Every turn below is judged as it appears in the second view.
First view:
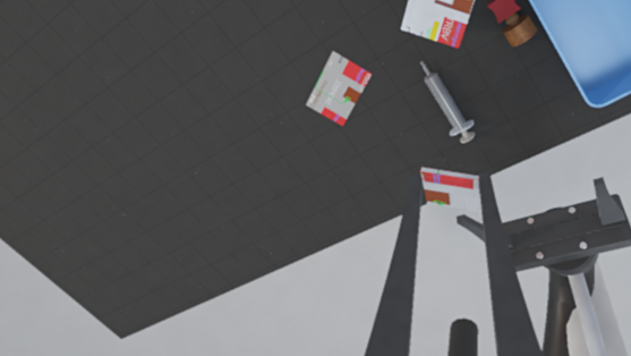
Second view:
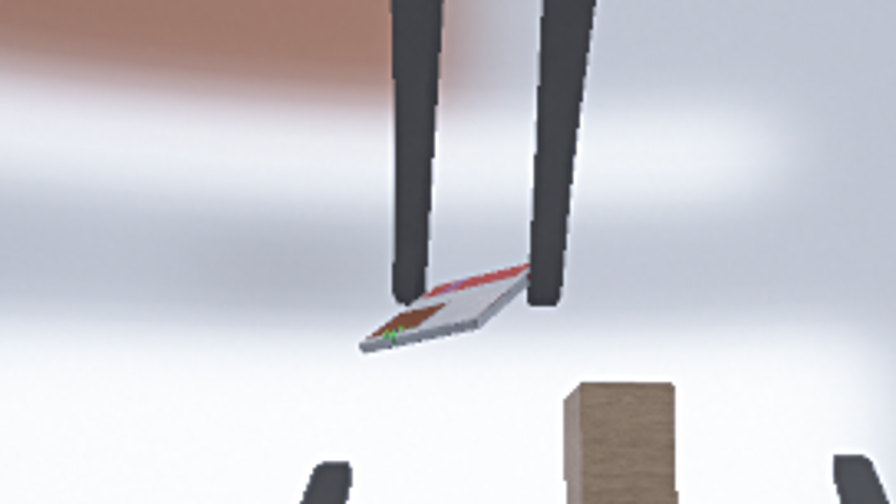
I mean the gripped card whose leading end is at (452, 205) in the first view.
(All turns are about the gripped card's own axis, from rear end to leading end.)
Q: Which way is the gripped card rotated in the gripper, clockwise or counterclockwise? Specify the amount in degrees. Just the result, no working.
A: counterclockwise, 12 deg

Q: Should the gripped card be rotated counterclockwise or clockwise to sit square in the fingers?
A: clockwise
